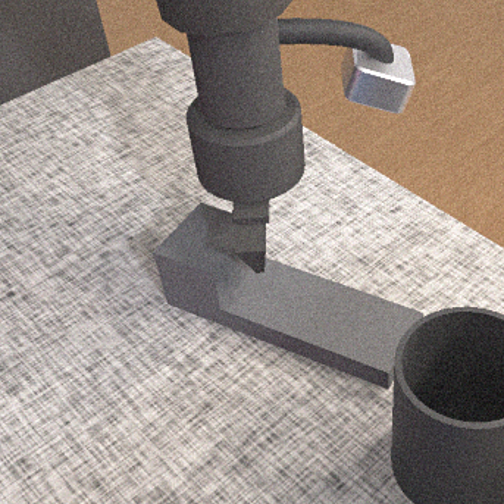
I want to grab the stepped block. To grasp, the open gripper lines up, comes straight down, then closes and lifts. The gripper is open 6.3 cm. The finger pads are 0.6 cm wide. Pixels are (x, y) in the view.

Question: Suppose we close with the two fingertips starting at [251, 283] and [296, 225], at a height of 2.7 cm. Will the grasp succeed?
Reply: No
